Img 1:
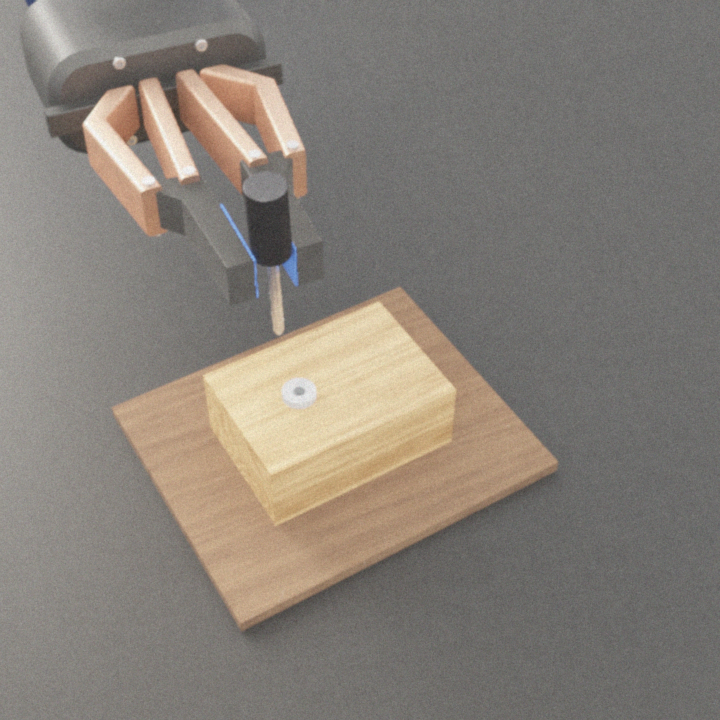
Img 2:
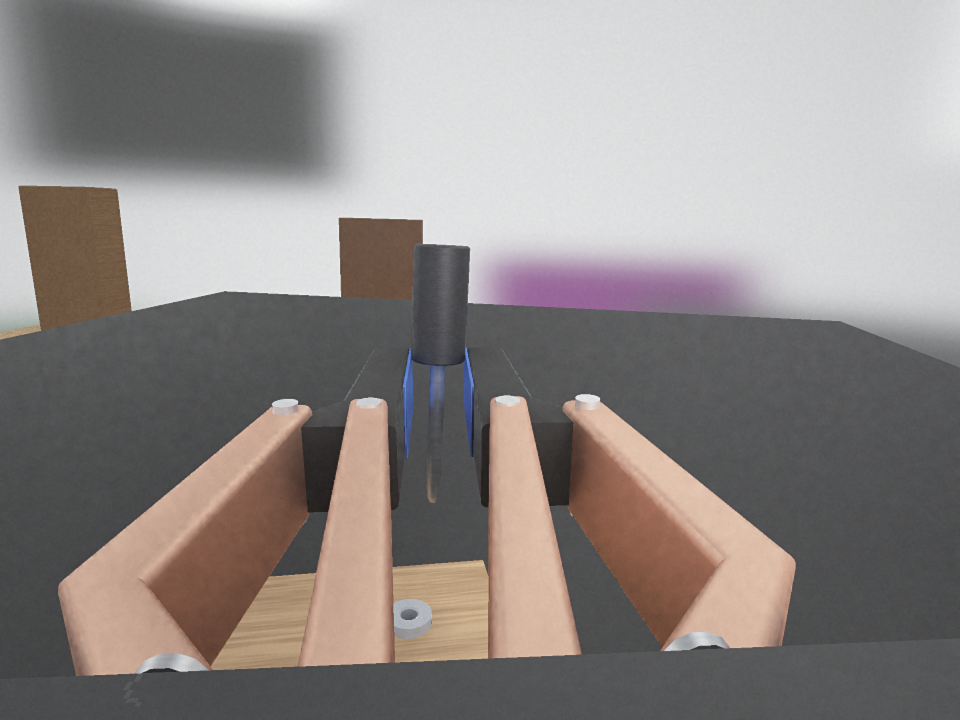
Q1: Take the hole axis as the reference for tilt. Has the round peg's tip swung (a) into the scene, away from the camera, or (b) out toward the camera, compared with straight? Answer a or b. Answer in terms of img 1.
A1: a
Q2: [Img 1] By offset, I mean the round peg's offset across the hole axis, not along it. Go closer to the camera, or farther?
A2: Farther.
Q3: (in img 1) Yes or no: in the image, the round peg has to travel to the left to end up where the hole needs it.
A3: No
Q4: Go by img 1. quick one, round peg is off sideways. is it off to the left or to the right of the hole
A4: to the left
